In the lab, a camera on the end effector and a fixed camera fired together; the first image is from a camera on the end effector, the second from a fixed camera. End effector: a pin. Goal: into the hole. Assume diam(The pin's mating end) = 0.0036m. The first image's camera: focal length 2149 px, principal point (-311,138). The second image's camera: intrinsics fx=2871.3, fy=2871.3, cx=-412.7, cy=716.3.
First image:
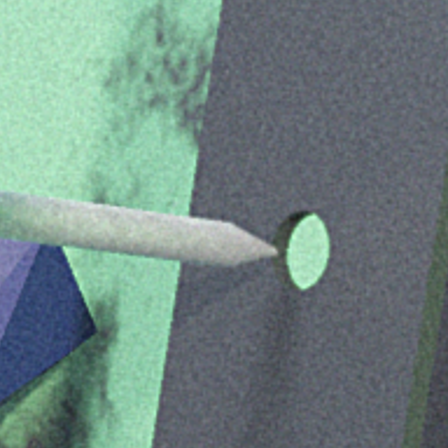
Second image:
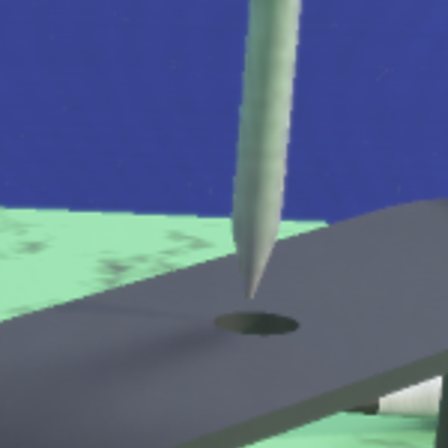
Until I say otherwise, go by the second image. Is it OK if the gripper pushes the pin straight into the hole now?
Yes. It's lined up and straight, so guide it straight in.
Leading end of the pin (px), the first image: (274,252)
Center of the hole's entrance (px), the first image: (299,250)
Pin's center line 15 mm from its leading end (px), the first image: (131,232)
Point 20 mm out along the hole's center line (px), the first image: (106,220)
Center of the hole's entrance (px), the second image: (256,323)
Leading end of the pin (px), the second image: (248,297)
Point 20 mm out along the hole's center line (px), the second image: (280,57)
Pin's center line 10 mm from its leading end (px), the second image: (260,166)
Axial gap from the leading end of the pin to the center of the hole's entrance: 2 mm
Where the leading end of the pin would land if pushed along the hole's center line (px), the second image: (246,323)
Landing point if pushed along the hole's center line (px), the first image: (293,255)
